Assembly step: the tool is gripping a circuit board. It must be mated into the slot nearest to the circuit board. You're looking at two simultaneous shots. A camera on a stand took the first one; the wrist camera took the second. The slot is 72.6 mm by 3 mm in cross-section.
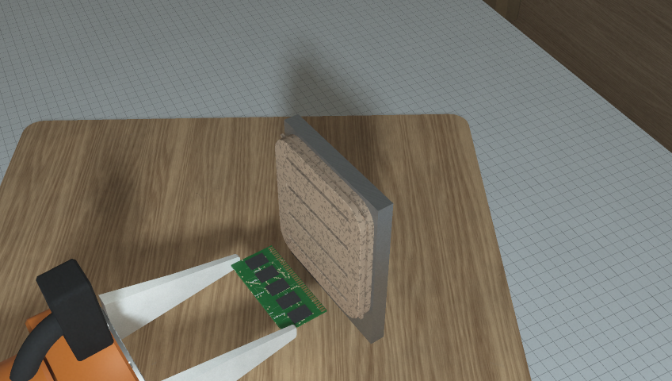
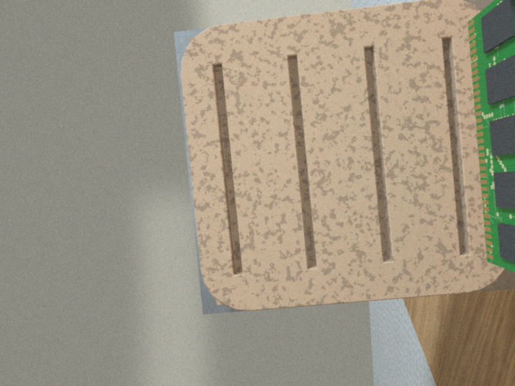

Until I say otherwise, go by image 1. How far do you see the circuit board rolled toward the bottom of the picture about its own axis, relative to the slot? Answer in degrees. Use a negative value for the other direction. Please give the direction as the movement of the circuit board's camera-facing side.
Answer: 0.0
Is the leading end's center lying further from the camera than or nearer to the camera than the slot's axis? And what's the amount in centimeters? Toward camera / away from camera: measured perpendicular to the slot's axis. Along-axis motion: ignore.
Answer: 0.03 cm further
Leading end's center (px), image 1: (298, 276)
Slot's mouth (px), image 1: (316, 267)
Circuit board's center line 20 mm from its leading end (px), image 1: (273, 289)
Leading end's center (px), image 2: (479, 142)
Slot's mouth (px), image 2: (456, 147)
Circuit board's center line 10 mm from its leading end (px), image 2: (497, 139)
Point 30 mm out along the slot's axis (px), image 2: (505, 138)
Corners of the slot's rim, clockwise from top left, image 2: (442, 38), (452, 37), (470, 254), (460, 255)
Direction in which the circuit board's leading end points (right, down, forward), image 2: [0.05, -0.04, 1.00]
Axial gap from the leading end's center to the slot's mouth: 1.54 cm
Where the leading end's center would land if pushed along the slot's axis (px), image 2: (457, 147)
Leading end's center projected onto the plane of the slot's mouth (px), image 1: (316, 267)
